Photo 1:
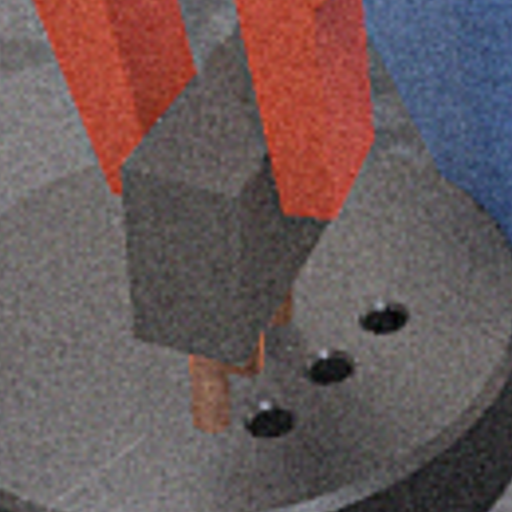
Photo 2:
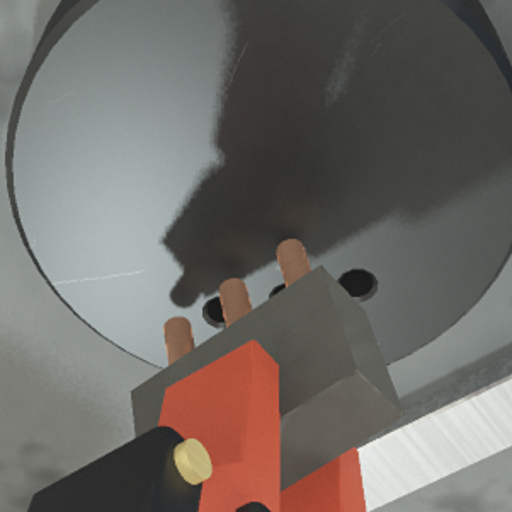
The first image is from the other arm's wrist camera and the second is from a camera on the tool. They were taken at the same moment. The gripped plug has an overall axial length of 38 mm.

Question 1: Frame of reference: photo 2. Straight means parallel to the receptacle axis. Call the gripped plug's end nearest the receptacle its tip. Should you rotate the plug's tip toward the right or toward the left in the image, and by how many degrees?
Toward the right, 11°
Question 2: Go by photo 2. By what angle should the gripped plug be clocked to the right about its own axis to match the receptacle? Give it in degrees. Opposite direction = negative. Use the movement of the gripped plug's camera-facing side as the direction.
22
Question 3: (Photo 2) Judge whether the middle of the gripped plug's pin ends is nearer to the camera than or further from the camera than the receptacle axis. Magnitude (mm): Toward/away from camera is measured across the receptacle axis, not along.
Nearer, 4 mm
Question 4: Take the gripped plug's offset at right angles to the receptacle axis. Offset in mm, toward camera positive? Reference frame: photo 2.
4 mm
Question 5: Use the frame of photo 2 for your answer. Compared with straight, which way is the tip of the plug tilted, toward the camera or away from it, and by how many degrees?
Toward the camera, 4°
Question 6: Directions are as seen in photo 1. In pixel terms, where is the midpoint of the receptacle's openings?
[329, 366]
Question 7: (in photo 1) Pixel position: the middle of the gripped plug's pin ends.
[244, 365]
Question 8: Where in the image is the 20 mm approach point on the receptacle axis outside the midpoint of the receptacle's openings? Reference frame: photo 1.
[301, 242]
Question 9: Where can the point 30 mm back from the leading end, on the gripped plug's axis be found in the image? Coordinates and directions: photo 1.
[241, 159]
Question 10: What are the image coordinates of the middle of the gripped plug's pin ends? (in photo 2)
[232, 289]
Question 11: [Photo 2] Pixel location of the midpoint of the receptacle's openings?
[289, 299]
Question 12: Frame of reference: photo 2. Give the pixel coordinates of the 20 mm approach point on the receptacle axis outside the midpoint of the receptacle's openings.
[290, 376]
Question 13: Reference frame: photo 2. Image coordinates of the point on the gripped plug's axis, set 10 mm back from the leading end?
[242, 329]
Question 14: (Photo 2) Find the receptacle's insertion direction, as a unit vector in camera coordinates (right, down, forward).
[0.00, -0.56, 0.83]
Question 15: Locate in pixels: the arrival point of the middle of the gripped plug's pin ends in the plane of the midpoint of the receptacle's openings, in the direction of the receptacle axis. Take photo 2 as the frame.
[233, 278]
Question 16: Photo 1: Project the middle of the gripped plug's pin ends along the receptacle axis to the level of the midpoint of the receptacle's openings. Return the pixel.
[249, 384]
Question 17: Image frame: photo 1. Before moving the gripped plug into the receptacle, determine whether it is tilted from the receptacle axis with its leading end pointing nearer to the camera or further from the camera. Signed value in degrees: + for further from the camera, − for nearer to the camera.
-1
